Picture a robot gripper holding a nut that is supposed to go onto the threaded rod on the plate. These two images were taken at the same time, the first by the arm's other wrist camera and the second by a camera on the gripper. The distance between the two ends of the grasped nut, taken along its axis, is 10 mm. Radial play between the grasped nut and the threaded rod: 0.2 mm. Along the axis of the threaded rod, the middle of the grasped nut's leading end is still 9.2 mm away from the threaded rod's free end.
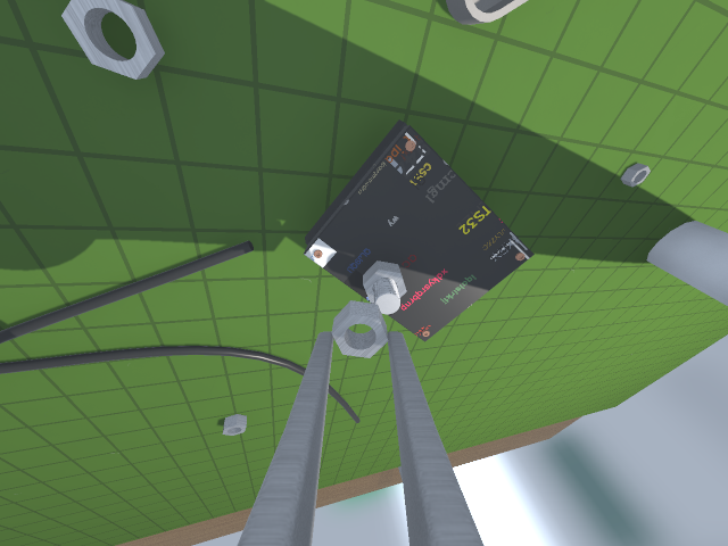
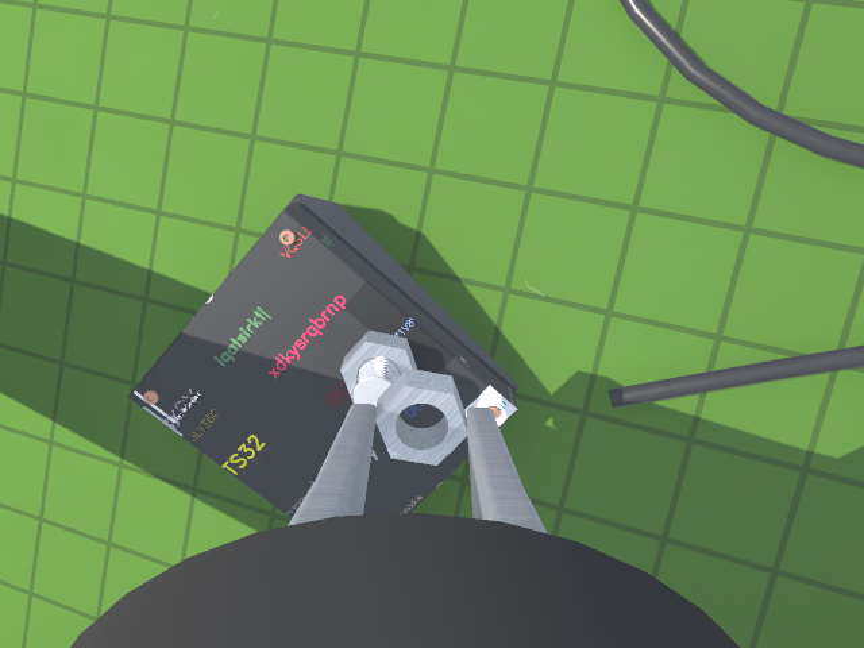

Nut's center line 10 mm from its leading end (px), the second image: [421, 426]
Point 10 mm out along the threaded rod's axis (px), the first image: [389, 318]
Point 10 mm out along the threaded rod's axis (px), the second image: [372, 414]
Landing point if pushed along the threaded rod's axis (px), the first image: [360, 308]
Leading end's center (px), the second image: [421, 406]
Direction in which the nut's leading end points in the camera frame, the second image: [-0.01, -0.36, 0.93]
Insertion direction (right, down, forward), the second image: [0.00, -0.31, 0.95]
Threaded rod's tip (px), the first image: [387, 304]
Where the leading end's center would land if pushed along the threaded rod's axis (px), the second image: [422, 391]

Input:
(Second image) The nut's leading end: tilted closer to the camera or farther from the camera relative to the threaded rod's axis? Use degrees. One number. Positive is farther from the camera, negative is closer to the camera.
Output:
-2.9

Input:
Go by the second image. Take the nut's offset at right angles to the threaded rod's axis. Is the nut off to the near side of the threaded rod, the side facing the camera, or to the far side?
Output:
near
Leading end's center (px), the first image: [360, 321]
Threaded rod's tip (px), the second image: [375, 397]

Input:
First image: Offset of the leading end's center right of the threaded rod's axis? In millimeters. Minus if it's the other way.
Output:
-12

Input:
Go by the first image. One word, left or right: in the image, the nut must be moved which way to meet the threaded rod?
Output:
right

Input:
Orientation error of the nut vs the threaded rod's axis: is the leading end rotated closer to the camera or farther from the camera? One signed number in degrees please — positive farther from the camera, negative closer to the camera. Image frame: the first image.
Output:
3.0
